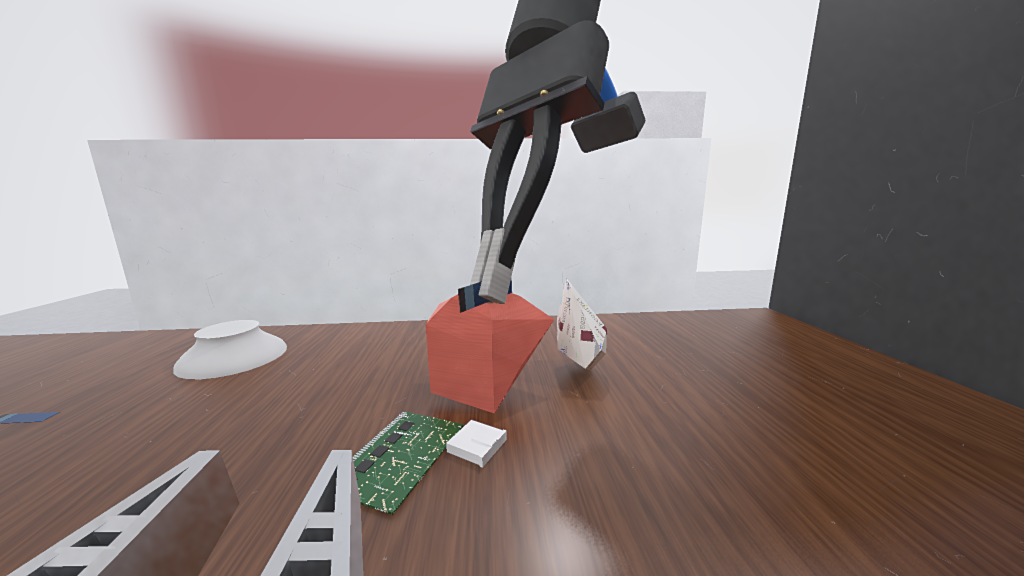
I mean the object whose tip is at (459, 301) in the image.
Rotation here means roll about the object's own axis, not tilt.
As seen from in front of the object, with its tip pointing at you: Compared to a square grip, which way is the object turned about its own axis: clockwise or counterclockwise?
Clockwise
